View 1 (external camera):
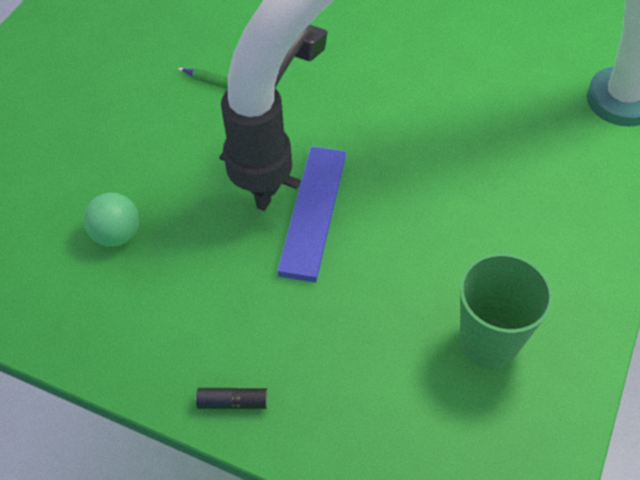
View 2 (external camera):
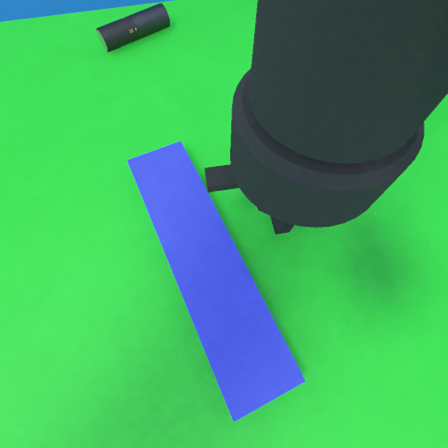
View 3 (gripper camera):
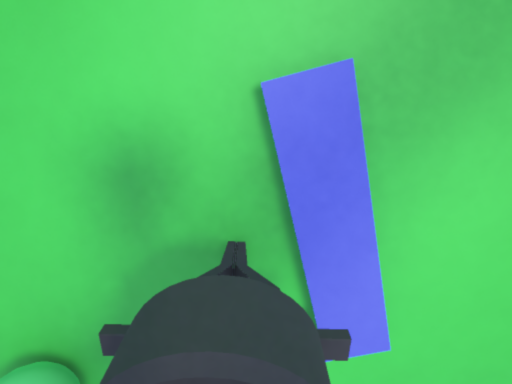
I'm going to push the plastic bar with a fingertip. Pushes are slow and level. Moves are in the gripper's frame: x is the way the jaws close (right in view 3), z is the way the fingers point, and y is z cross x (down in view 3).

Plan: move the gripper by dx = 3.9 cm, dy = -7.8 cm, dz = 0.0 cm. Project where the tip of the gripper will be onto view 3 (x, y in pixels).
(312, 124)

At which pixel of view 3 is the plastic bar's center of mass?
(334, 233)

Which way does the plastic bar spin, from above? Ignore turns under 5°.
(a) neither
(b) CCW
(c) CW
c

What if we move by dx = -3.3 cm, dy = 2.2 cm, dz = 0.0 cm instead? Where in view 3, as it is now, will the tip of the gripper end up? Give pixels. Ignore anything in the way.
(184, 282)
